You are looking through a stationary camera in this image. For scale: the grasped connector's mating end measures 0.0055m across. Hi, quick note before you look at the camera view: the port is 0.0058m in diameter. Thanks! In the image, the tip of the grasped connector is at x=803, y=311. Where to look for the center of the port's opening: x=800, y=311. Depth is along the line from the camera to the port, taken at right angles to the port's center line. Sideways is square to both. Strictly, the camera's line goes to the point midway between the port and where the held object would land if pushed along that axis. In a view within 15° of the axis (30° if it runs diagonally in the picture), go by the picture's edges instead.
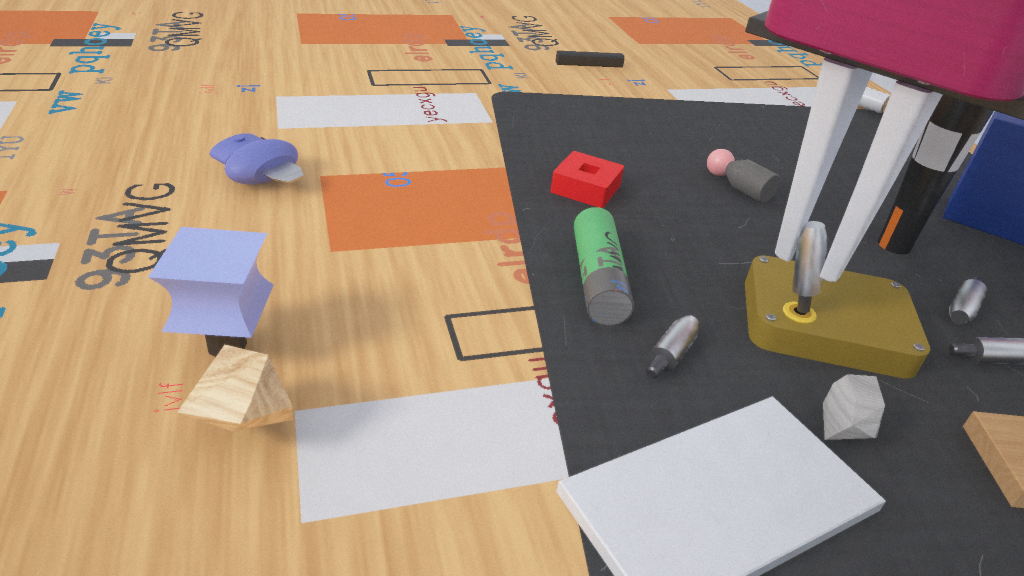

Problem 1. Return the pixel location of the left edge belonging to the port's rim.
x=793, y=308
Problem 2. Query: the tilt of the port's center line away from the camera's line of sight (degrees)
57 degrees
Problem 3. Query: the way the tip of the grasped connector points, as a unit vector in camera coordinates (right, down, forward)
[0.08, 0.88, 0.48]
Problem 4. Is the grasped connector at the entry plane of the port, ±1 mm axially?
yes
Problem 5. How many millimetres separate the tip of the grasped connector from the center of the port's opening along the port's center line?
1 mm
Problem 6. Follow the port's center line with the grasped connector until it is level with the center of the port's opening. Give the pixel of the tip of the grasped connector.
x=802, y=312
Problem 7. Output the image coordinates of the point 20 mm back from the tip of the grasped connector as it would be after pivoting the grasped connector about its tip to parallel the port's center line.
x=818, y=275
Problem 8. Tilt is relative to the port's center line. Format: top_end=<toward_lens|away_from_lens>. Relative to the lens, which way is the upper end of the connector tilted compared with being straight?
top_end=away_from_lens
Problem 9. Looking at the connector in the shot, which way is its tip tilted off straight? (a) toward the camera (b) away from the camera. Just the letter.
a
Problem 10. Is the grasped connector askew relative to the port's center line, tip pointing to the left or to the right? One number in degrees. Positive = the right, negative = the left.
12
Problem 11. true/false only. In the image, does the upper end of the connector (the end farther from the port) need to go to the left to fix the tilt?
false
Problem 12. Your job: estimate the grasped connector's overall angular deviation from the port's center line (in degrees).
13 degrees
